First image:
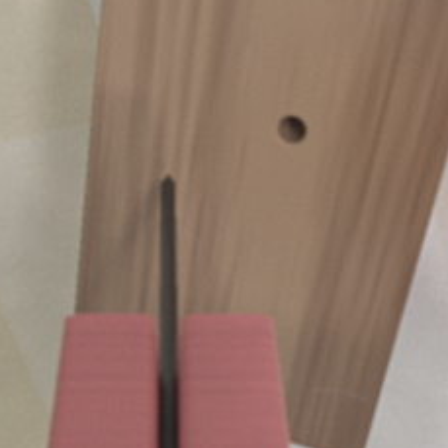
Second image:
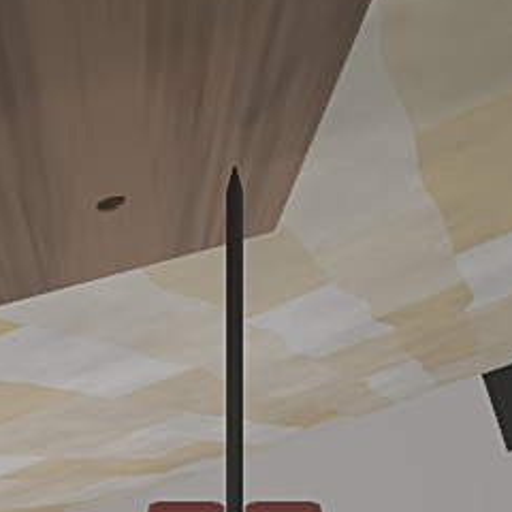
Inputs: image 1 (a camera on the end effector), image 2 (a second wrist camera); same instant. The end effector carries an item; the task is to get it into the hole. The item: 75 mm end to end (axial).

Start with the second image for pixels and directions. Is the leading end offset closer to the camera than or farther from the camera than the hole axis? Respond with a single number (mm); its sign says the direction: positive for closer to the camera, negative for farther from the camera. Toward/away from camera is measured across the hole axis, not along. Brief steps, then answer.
The second image: leading end at x=234, y=166, hole at x=111, y=204
The first image: leading end at x=168, y=175, hole at x=291, y=130
Let g be the gap along the axis, d the offset away from the second image's camera, and s the offset to the right in the second image
s ≈ 16.2 mm
In the second image it looks 0.1 mm out along the axis: 0.92 g + 0.38 d - 0.03 s = 0.1
In the first image it looks 13.6 mm out along the axis: 0.39 g - 0.79 d + 0.47 s = 13.6
Solving: g = 3.1 mm, d = -6.0 mm
So: 6.0
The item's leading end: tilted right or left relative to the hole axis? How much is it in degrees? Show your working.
Leading end at x=234, y=166
30 mm back along its center line: x=234, y=409
If it were straight, that would be at x=310, y=398
The difference has a component of 76.0 px left
At about 8.32 px/mm, that's 76.0 / 8.32 = 9.1 mm
Its tail end leans asin(9.1 / 30) = 18° that way, so its leading end points right
So: 18° right
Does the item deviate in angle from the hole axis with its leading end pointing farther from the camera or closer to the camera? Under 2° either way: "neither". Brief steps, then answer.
If it were straight, the item would be seen about 68° from end-on
It's seen about 65° from end-on
Its tail end leans 68 - 65 = 3° closer to the camera, so its leading end points farther from the camera
So: farther
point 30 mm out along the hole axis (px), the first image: x=231, y=226
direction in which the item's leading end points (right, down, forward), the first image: [0.00, -0.53, 0.85]
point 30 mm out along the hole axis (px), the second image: x=181, y=422
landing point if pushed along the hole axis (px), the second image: x=226, y=142
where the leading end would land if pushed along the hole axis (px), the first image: x=175, y=166
